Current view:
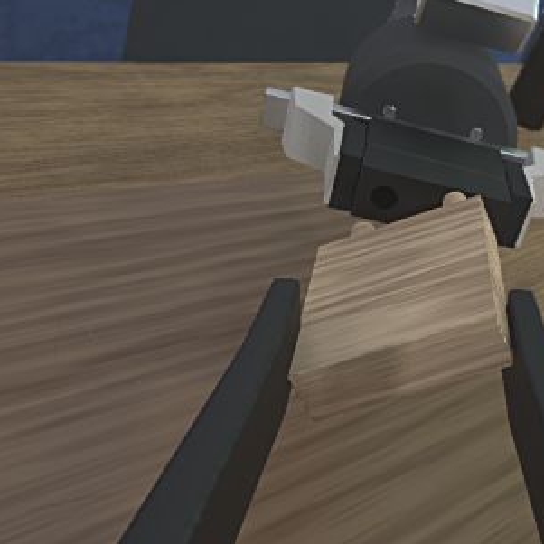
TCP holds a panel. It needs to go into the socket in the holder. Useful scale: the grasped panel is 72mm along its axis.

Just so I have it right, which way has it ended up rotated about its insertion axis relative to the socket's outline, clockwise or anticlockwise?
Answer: Anticlockwise
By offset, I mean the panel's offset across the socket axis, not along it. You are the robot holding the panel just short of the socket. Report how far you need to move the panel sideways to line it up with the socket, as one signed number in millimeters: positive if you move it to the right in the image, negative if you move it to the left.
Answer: +7 mm
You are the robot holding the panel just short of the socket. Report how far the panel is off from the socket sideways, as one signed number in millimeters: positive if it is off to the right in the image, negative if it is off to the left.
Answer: -7 mm
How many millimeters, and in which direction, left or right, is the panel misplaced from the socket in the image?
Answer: 7 mm, left
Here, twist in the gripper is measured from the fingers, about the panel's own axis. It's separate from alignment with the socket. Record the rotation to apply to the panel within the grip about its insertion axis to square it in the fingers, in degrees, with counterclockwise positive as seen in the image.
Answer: -24°
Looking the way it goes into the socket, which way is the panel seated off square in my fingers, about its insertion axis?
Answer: Counterclockwise
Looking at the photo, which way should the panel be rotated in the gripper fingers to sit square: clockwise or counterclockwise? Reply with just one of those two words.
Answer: clockwise
